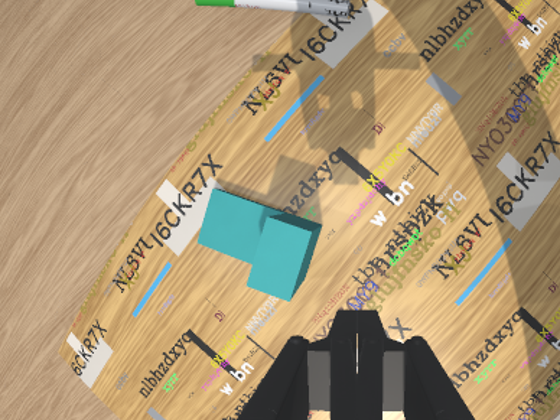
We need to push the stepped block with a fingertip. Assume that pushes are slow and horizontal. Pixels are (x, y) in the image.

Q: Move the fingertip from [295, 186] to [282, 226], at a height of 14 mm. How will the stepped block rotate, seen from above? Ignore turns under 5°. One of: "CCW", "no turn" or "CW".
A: no turn

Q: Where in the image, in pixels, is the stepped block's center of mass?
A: [273, 244]

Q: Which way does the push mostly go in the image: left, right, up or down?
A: down
